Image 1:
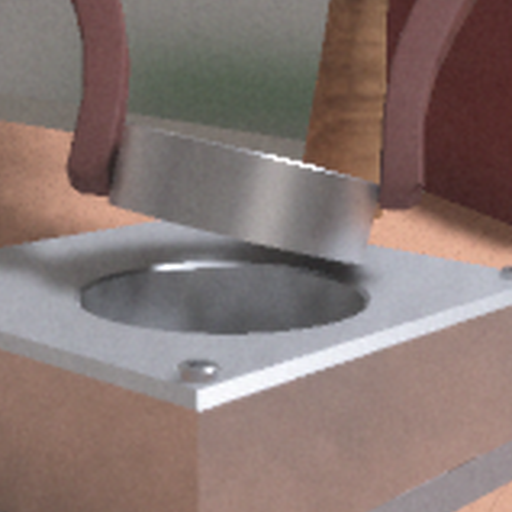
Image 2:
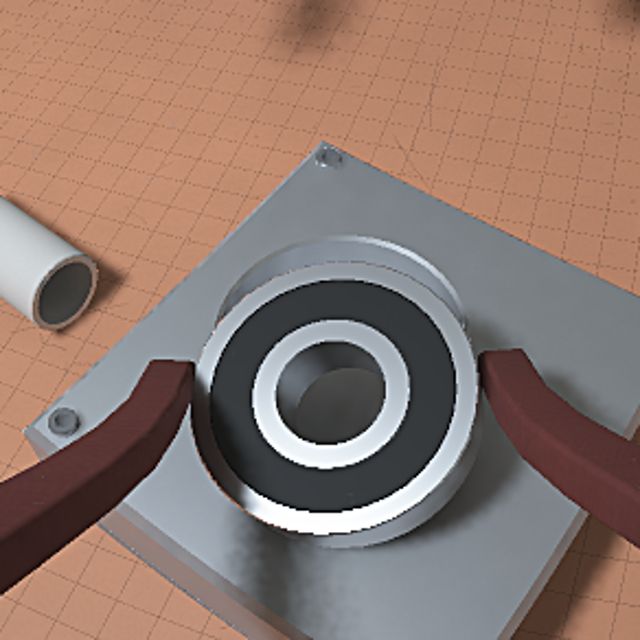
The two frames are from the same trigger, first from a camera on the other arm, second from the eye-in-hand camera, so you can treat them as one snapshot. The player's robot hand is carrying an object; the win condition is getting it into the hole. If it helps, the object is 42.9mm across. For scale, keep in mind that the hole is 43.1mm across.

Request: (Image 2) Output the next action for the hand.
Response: Tilt the object's back end 11 degrees to the right and 11 degrees further from the camera, pivoting on its leading end. Move the object 1.1 mm to the left and 18.5 mm further from the camera. Then guide it straight in.
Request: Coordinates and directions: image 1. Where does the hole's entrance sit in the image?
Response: (224, 294)
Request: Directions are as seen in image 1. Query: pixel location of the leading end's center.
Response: (236, 233)
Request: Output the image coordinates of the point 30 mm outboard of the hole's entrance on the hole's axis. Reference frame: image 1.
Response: (226, 94)
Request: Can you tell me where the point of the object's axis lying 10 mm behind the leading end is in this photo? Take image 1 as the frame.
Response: (250, 173)
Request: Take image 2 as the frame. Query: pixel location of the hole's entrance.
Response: (342, 335)
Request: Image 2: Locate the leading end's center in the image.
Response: (346, 415)
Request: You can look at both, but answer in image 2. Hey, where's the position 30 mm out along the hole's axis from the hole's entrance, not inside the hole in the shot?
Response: (343, 231)
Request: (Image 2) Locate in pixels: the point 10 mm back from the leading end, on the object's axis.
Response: (334, 398)
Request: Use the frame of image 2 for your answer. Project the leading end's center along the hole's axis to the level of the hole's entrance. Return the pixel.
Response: (346, 431)
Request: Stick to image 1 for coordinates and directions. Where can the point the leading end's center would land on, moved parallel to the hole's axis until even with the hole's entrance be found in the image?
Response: (236, 267)
